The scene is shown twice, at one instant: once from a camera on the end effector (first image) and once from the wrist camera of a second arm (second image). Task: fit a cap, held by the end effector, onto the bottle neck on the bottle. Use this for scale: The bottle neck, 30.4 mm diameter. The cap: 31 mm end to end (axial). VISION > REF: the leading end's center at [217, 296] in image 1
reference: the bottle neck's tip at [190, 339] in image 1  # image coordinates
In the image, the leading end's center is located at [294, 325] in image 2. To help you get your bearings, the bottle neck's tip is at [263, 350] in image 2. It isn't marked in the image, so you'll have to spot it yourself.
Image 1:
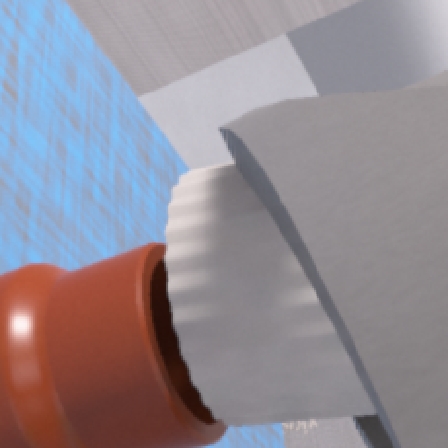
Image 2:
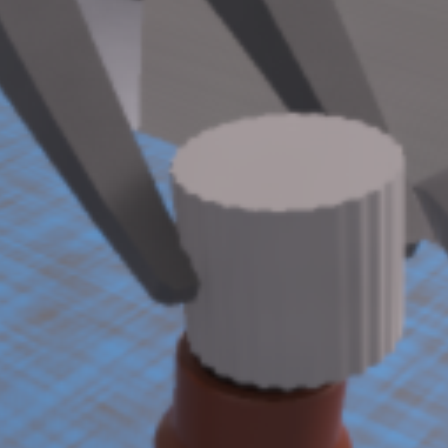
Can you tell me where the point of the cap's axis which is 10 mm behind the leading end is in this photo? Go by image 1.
[286, 285]
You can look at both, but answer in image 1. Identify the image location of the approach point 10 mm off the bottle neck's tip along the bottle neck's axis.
[254, 321]
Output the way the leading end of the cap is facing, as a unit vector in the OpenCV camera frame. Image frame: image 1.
[-0.86, 0.18, 0.48]
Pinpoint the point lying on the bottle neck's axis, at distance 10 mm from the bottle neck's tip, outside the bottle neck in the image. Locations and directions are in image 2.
[268, 301]
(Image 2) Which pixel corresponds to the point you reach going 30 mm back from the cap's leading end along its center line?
[287, 165]
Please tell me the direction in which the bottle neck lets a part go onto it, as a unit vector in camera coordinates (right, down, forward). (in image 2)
[-0.05, 0.83, 0.55]
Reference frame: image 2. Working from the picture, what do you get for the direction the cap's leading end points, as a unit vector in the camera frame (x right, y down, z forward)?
[0.08, 0.84, 0.54]
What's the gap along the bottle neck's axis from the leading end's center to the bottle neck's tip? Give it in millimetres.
5.8 mm
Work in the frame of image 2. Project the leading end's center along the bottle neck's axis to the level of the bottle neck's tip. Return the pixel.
[291, 353]
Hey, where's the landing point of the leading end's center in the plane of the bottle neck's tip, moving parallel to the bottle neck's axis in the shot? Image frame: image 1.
[181, 307]
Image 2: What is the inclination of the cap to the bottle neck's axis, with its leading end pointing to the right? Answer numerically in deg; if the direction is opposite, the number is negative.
8
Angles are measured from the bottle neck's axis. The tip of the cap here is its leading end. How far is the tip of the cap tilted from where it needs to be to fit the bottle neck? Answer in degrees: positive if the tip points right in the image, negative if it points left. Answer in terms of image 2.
+8°
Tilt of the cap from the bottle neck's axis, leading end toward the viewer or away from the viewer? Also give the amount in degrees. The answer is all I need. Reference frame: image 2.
0°
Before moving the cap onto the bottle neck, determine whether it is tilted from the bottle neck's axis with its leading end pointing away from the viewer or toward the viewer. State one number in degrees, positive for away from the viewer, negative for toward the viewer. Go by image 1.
1
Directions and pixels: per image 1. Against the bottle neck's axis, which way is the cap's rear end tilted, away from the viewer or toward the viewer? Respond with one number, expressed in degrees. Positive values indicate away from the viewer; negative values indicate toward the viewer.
-1
